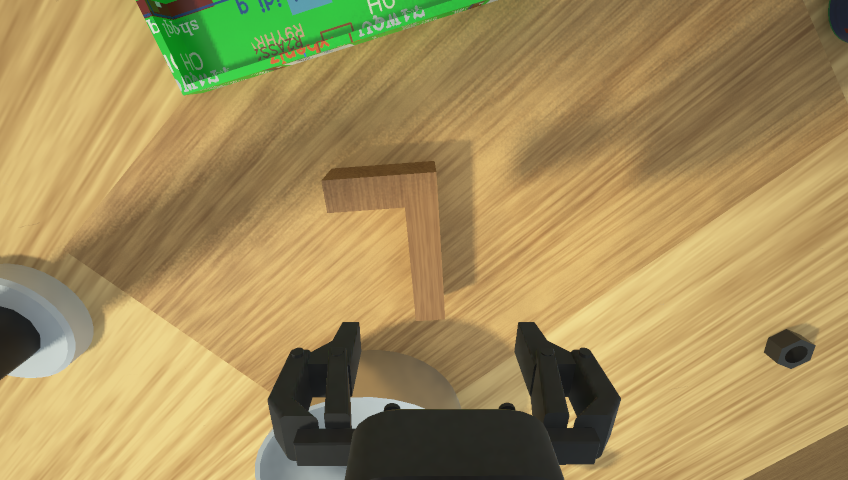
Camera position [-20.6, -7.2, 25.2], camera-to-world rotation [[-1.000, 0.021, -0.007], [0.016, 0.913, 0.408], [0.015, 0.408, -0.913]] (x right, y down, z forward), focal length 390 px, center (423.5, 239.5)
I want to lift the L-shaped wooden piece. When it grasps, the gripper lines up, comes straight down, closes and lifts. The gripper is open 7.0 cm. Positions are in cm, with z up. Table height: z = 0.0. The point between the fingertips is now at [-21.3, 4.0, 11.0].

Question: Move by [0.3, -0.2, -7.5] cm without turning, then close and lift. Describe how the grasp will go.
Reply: The fingers miss it, and close on air.

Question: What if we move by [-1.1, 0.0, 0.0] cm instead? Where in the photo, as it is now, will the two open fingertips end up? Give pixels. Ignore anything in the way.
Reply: [386, 336] and [541, 336]

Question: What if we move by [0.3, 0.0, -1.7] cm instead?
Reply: [358, 315] and [501, 315]
